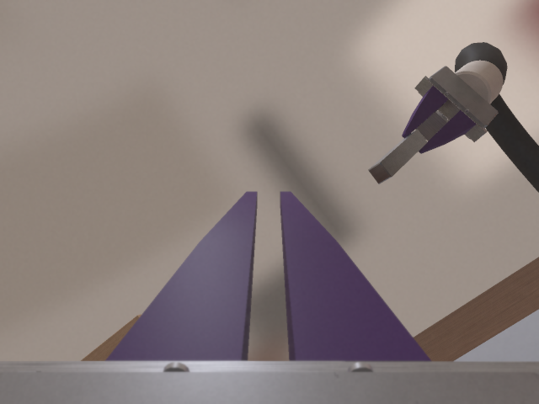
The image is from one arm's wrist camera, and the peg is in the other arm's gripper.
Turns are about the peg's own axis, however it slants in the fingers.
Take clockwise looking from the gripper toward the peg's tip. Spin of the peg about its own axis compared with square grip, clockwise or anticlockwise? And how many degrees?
Anticlockwise, 11°
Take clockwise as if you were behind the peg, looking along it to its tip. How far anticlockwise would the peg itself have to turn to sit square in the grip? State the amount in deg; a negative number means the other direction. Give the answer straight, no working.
-11
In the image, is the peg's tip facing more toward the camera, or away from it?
Toward
